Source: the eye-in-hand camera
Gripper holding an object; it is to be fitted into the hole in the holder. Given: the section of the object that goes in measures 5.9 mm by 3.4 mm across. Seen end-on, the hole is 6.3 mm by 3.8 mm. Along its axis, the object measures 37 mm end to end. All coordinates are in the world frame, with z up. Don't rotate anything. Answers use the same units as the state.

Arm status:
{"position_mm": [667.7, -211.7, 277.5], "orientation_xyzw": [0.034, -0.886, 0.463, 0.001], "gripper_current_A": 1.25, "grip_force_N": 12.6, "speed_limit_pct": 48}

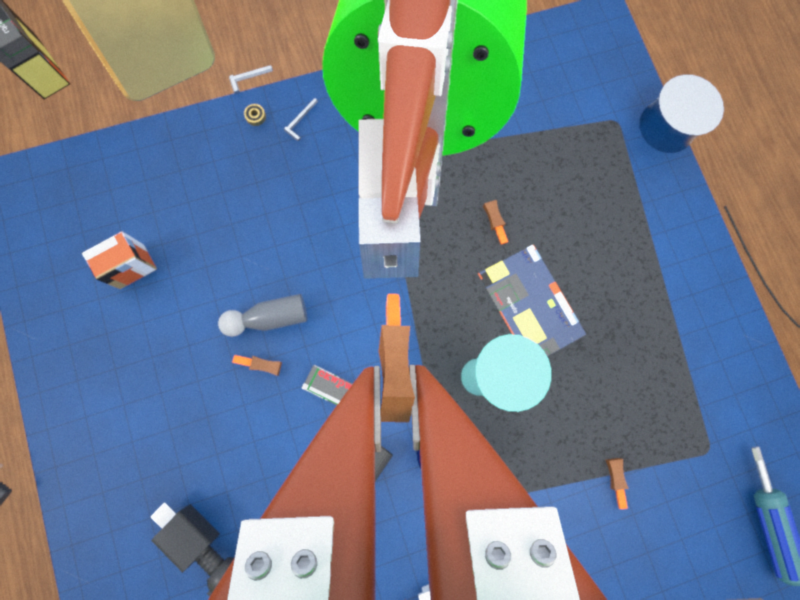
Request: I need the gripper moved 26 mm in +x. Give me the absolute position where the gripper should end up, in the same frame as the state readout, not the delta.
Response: [693.7, -211.7, 277.5]

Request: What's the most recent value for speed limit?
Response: 48%
